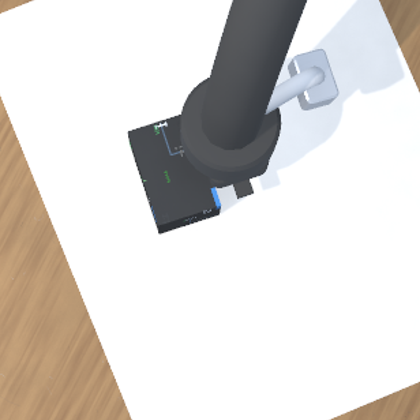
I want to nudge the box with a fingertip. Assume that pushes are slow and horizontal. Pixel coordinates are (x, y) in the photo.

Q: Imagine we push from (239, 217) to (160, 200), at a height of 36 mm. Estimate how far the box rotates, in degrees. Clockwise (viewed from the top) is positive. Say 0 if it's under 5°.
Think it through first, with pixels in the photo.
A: In the photo, it goes mostly left.
The center of mass is at (174, 174).
The push's line passes below the center of mass.
Pushing left, below the center of mass, turns it clockwise.
Answer: 52
